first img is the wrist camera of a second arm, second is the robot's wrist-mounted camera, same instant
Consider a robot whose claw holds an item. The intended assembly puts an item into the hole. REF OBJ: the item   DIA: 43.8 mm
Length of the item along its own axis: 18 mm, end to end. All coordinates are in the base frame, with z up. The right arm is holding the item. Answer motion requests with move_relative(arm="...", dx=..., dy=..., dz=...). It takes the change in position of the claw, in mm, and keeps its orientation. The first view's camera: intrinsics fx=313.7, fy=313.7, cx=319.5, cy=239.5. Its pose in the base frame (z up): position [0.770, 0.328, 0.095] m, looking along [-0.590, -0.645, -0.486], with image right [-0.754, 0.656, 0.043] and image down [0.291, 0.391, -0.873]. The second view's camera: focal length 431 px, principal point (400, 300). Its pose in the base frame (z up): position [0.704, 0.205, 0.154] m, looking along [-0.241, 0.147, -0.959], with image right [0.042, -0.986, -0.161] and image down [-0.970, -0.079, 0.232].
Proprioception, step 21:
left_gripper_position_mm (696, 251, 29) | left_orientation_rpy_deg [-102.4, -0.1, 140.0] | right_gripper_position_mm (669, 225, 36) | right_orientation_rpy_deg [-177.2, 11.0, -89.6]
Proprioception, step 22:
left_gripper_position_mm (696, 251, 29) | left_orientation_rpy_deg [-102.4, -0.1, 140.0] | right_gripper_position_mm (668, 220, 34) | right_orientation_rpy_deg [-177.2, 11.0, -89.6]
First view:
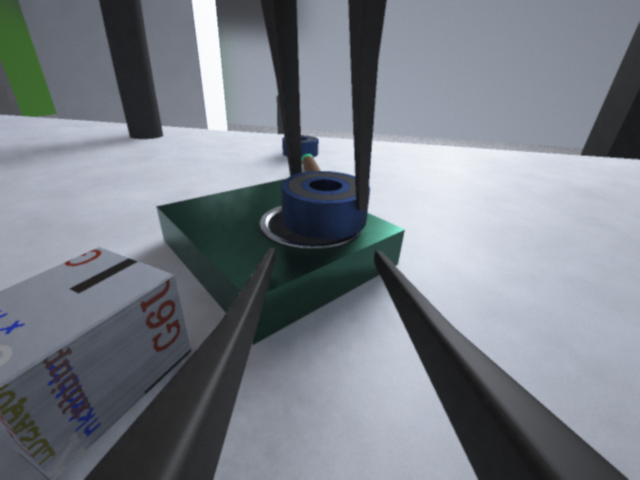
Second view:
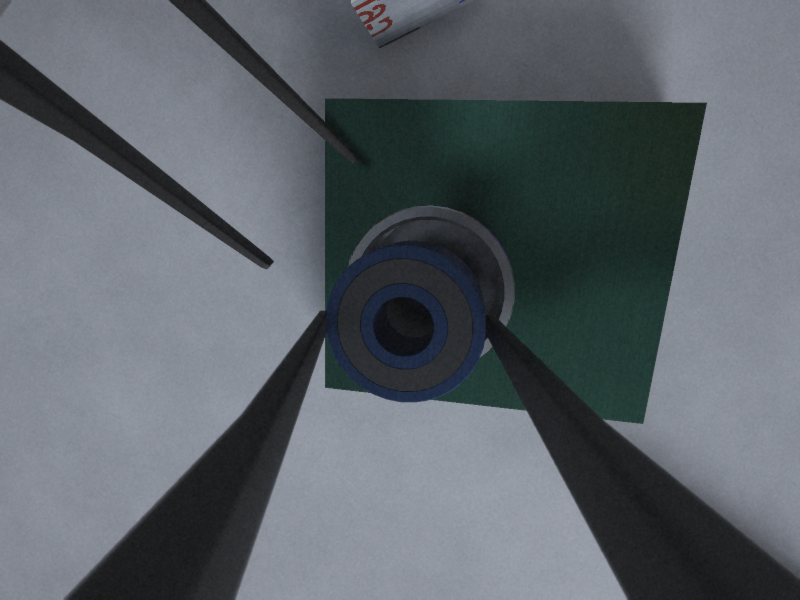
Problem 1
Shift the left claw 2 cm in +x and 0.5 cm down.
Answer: move_relative(arm="left", dx=20, dy=0, dz=-5)
